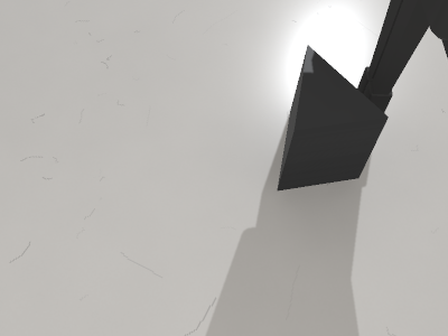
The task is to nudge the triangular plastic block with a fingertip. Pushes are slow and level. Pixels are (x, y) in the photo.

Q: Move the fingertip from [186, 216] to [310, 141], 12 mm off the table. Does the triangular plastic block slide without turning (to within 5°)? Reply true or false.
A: false
